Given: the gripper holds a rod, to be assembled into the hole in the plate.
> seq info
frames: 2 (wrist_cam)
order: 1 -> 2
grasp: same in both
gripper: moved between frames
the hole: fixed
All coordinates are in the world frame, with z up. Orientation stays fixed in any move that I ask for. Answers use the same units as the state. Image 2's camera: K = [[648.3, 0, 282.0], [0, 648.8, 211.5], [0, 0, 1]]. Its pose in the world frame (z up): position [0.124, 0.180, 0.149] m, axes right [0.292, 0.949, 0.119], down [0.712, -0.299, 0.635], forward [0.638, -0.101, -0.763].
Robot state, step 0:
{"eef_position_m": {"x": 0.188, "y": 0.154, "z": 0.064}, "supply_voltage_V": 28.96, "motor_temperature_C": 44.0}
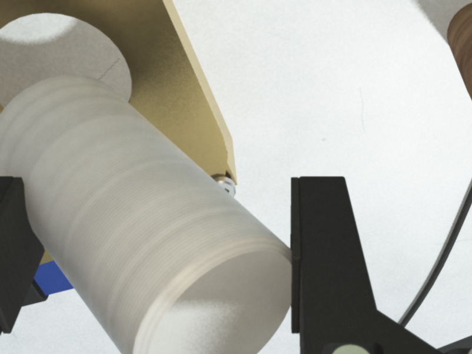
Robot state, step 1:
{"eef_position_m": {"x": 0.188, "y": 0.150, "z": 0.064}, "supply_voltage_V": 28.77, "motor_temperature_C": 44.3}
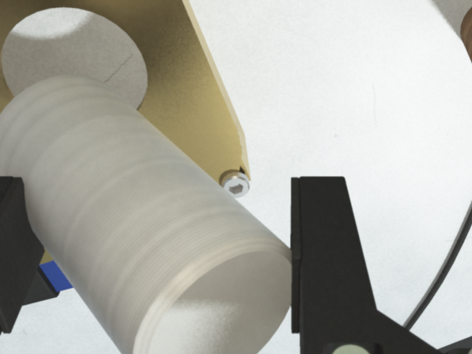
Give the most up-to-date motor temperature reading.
44.3 C

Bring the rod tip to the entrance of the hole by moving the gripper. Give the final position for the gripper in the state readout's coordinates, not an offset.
{"x": 0.184, "y": 0.153, "z": 0.047}

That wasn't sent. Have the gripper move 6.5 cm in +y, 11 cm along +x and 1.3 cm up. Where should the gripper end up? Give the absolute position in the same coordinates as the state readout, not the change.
{"x": 0.298, "y": 0.215, "z": 0.077}
